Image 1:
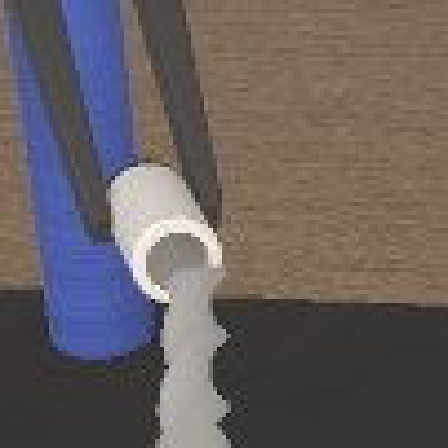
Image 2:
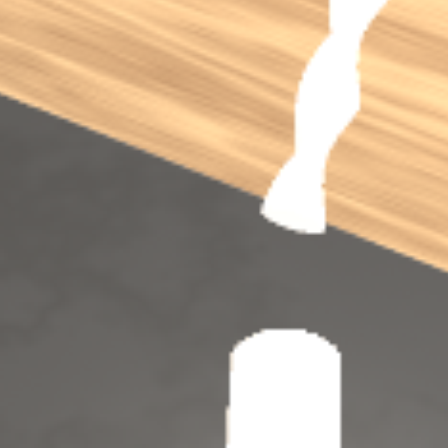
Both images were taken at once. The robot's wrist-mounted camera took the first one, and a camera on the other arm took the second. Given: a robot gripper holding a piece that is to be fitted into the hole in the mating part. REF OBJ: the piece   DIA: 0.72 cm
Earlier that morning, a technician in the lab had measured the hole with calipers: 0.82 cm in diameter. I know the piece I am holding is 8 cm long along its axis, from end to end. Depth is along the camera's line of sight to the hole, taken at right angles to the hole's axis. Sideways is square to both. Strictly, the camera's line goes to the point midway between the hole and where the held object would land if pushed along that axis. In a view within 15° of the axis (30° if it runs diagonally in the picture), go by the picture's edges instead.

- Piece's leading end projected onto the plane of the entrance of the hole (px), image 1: (171, 232)
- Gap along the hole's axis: 15.2 mm
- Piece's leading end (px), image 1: (196, 278)
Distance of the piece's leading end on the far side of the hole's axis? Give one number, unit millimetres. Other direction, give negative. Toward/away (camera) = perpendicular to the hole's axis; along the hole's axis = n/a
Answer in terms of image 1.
-3.9
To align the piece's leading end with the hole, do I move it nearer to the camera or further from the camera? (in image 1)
Further
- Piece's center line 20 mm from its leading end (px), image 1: (195, 348)
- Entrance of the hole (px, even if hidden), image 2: (286, 358)
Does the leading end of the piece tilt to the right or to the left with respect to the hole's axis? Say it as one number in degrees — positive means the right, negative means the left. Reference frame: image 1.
10.7
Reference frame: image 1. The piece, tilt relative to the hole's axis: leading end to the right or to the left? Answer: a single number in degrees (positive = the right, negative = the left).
10.7
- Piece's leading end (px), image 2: (293, 220)
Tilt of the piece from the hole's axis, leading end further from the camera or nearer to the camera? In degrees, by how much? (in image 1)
5.3° further
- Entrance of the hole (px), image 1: (177, 262)
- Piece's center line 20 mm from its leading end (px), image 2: (333, 84)
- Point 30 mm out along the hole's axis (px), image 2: (293, 141)
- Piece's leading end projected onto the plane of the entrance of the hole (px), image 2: (289, 336)
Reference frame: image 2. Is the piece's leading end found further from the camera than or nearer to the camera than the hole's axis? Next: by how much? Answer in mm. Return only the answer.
4.0 mm nearer
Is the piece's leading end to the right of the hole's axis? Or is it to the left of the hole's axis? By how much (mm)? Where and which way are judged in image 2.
0.3 mm right
